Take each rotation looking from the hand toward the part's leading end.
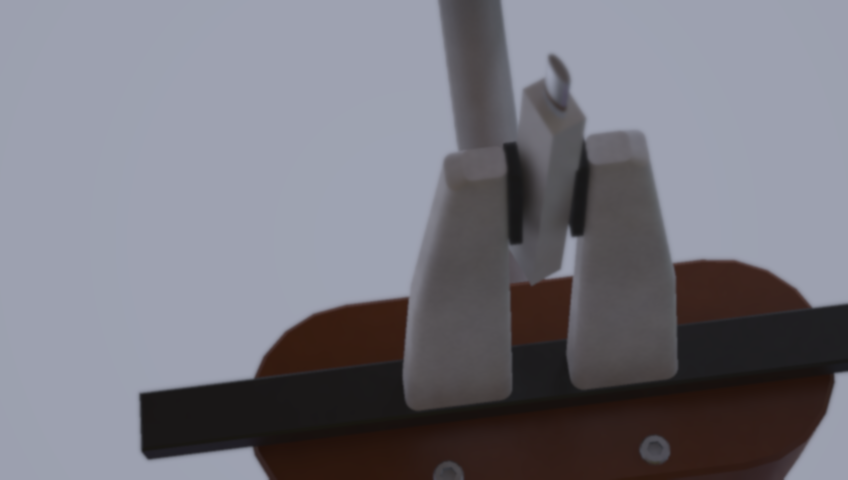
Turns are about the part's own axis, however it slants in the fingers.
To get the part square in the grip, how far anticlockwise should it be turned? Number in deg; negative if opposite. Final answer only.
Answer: 22
